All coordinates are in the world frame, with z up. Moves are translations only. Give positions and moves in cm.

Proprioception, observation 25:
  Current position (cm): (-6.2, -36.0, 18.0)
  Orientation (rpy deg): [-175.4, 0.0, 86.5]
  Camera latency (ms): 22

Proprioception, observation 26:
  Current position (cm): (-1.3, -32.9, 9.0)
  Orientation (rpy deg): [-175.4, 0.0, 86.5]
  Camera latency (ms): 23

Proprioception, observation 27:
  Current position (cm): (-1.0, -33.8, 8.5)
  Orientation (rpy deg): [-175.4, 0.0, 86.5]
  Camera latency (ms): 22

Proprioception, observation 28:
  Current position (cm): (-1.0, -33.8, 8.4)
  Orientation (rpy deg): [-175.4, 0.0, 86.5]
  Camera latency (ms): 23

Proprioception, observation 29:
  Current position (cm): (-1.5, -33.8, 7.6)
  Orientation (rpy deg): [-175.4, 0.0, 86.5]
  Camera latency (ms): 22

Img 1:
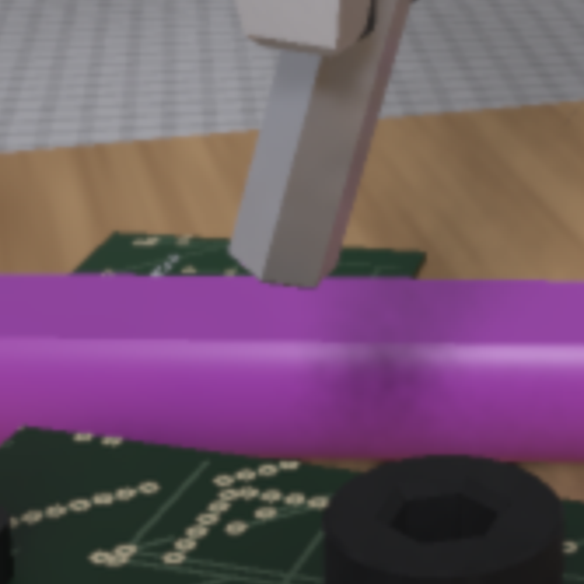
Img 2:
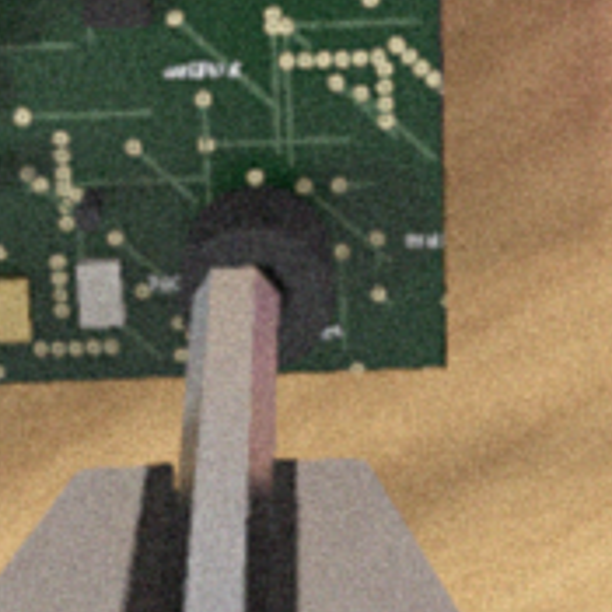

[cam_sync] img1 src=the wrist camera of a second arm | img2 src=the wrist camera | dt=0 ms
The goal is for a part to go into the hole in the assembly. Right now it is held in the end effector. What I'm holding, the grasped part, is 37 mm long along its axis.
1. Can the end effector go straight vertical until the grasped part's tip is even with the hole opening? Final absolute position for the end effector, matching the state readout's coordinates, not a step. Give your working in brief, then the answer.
Now at (-1.5, -33.8, 7.6)
Move by (0.0, 0.0, -2.0)
x: -1.5 + 0.0 = -1.5
y: -33.8 + 0.0 = -33.8
z: 7.6 - 2.0 = 5.6
Answer: (-1.5, -33.8, 5.6)
